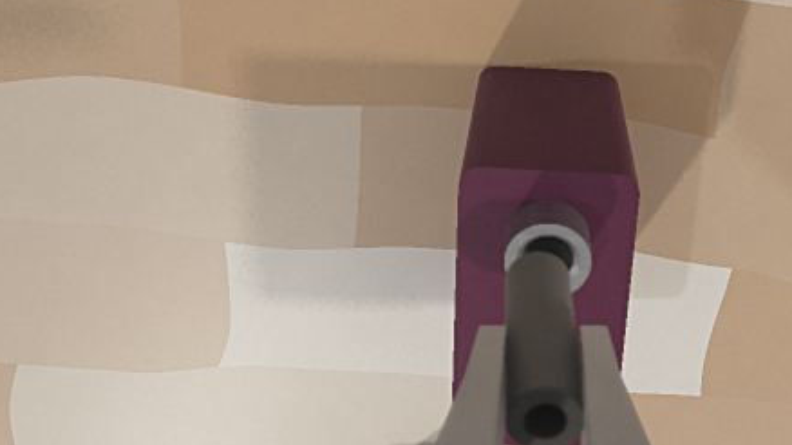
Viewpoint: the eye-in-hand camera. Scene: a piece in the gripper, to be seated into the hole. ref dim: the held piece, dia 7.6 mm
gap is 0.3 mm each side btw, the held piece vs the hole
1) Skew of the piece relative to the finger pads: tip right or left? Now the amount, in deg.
Left, 2.3 degrees
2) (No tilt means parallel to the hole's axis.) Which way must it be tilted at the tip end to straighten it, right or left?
right
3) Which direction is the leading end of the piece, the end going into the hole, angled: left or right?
left
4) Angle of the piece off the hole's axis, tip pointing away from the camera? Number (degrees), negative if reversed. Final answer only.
0.4
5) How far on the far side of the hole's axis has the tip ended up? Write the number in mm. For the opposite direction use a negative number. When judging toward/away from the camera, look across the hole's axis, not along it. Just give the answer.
-17
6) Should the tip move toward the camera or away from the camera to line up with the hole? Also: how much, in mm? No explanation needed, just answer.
Away, 17 mm
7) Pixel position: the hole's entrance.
(547, 262)
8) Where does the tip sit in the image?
(537, 279)
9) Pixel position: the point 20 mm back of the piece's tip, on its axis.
(544, 395)
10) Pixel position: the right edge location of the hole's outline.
(574, 262)
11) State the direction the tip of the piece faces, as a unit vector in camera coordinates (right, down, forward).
[-0.05, -0.33, 0.94]
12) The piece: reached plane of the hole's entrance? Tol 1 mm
No
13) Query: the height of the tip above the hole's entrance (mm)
30 mm
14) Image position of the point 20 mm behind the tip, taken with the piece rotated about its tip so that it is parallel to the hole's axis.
(535, 396)
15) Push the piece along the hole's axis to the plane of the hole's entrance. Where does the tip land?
(539, 163)
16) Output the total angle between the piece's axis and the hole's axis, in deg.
2.4 degrees
